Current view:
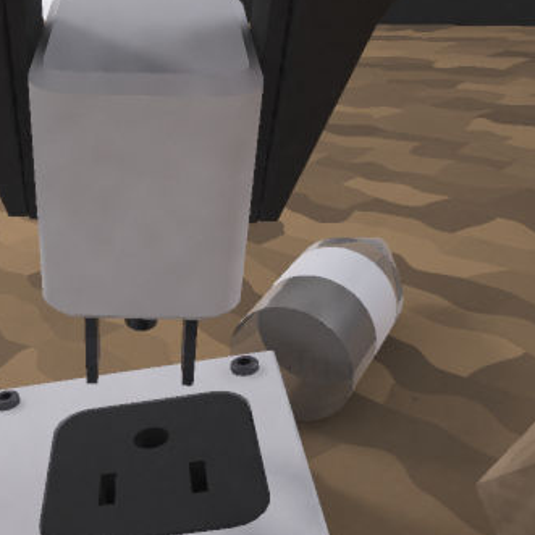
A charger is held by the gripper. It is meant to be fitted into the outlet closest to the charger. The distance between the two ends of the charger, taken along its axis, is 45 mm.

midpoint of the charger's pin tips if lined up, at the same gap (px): (134, 369)
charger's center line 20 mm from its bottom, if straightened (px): (115, 214)
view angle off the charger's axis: 52°
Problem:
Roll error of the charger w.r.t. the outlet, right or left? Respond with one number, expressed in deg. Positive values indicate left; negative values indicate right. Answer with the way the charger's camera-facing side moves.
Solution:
2
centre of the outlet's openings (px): (152, 460)
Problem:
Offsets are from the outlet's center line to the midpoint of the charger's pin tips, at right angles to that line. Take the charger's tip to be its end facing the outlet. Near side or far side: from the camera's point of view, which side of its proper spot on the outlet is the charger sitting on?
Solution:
Far side
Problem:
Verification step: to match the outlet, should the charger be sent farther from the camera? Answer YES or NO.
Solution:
NO
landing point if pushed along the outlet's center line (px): (157, 437)
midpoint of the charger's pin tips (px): (140, 348)
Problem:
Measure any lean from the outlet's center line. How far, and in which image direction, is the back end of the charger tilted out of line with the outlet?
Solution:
9° to the right
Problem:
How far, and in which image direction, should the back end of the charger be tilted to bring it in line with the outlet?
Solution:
9° to the left
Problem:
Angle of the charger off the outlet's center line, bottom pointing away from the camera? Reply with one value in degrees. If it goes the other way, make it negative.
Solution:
11
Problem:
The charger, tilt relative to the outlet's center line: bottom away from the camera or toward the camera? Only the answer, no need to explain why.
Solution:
away
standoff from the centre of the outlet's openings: 15.4 mm
